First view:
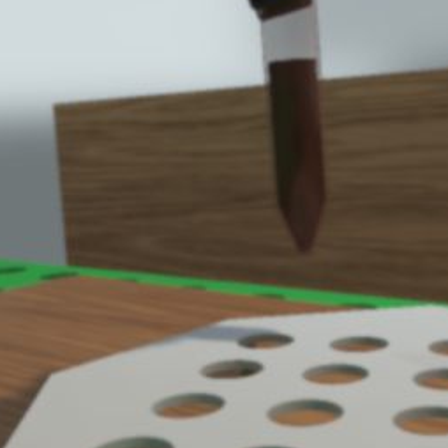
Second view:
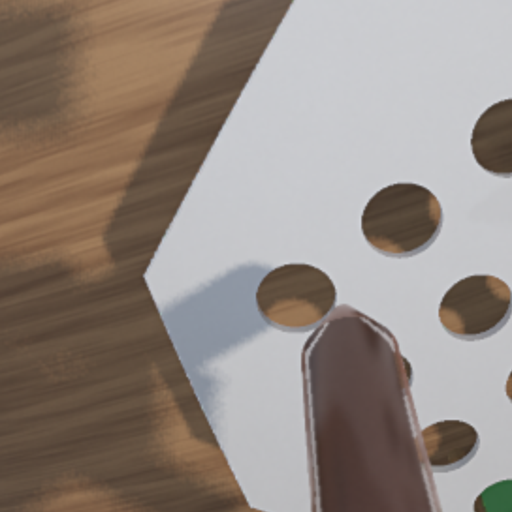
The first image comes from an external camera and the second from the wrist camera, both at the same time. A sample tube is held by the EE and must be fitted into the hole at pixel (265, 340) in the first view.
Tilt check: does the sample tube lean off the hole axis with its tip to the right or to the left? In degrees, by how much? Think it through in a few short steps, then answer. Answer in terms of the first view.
Tip at (305, 254)
50 mm back along its center line: (291, 53)
If it were straight, that would be at (296, 52)
The difference has a component of 4.6 px to the left
At about 4.07 px/mm, that's 4.6 / 4.07 = 1.1 mm
Its tail end leans asin(1.1 / 50) = 1° that way, so its tip points to the right
Answer: Right, 1 degree
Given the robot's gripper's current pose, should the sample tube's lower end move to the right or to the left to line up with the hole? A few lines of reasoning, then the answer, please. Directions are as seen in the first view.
Tip at (305, 254), hole at (265, 340)
Gap along the axis ≈ 22.0 mm
Pushed straight in, it lands at (309, 338)
Its miss has a component of 44.0 px to the right
Scale that way ≈ 3.89 px/mm
Offset = 44.0 / 3.89 = 11.3 mm
Answer: Left
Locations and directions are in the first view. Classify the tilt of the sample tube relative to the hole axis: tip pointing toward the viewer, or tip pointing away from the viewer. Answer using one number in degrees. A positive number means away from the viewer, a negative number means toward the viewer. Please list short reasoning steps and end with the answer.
If it were straight, the sample tube would be seen about 81° from end-on
It's seen about 82° from end-on
Its tail end leans 82 - 81 = 1° away from the viewer, so its tip points toward the viewer
Answer: -1
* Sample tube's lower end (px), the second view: (343, 313)
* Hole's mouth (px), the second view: (296, 299)
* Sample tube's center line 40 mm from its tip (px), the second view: (372, 488)
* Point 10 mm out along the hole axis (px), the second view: (299, 326)
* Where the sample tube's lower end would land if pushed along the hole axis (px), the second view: (331, 252)
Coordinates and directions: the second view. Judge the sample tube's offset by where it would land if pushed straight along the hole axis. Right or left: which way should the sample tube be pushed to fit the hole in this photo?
It should be pushed to the left.
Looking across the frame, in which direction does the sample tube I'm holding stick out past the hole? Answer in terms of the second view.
To the right.
